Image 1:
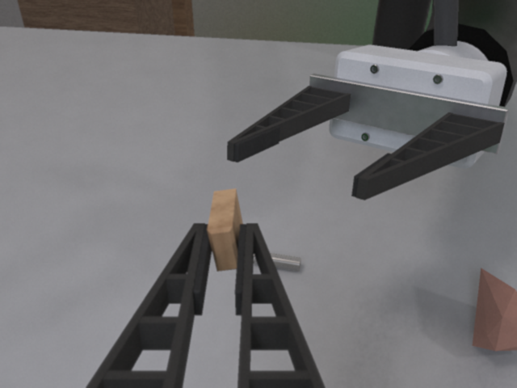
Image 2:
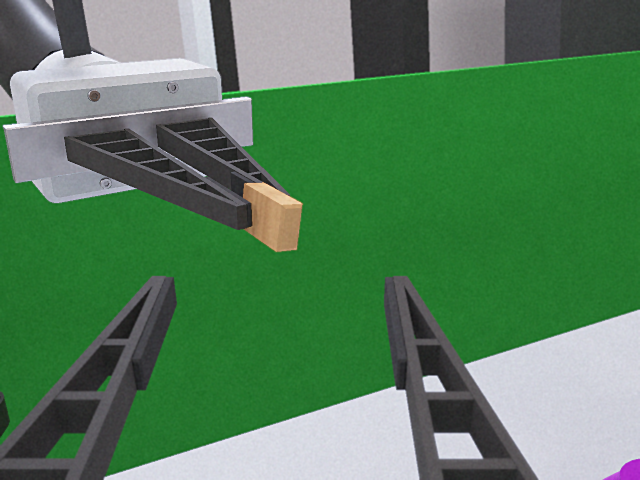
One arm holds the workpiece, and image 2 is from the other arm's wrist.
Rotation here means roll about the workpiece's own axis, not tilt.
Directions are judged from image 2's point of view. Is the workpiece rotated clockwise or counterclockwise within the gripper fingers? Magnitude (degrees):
9° clockwise
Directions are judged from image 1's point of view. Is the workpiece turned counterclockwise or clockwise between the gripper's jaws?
counterclockwise
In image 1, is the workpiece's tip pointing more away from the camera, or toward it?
away
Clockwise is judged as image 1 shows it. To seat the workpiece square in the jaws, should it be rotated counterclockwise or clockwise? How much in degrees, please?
9° clockwise
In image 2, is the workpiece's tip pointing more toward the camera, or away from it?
toward
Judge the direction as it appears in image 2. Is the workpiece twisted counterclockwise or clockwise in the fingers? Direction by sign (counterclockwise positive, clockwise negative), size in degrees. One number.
-9
